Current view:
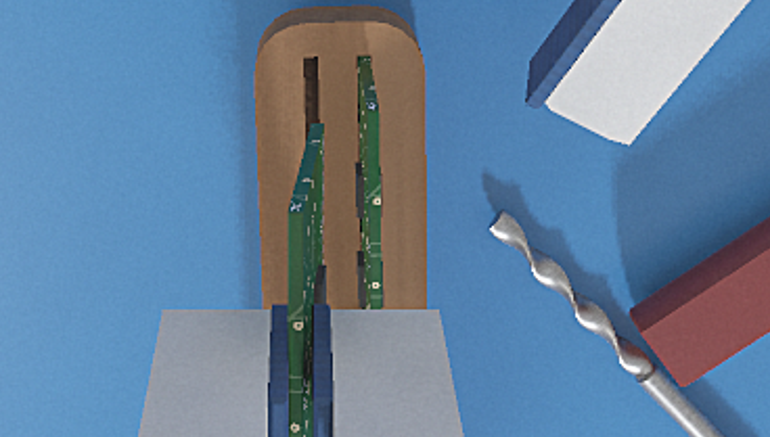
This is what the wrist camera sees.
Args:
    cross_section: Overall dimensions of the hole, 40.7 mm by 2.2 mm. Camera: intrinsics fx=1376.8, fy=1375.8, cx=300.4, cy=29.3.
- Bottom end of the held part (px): (317, 271)
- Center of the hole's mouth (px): (314, 187)
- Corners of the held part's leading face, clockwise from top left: (311, 123), (324, 123), (322, 412), (310, 412)
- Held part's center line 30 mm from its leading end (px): (296, 381)
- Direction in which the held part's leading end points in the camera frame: [0.09, -0.23, 0.97]
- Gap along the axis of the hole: 31.1 mm
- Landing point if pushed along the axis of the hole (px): (315, 187)
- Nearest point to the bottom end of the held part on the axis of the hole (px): (316, 271)
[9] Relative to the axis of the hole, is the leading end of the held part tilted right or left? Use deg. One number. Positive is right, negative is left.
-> 5
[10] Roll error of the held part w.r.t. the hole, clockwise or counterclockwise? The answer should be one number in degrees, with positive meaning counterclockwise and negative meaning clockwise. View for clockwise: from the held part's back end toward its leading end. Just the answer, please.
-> -2
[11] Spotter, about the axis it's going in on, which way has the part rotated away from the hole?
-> Clockwise
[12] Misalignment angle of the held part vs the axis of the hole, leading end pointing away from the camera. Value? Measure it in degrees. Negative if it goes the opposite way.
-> 1
